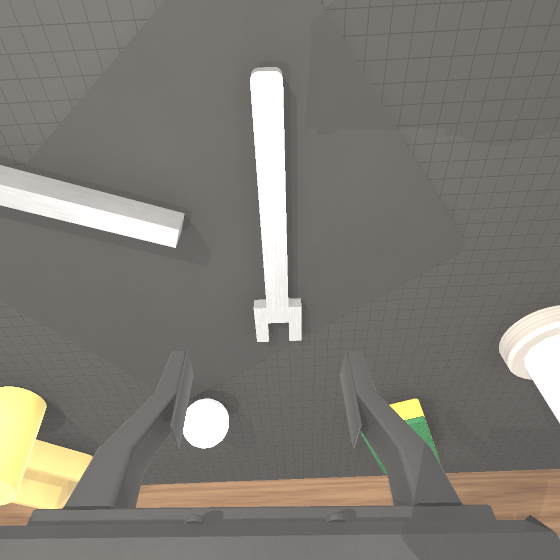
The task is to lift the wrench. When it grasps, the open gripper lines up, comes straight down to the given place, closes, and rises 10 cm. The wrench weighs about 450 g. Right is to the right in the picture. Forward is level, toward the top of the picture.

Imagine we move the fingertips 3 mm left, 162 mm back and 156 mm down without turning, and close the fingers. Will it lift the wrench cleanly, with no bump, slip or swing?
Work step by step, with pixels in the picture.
Open fingertips: [238, 340] and [298, 340]
Their height above the table: 9 mm
Way in: a finger hits the wrench at [299, 340].
Answer: No.
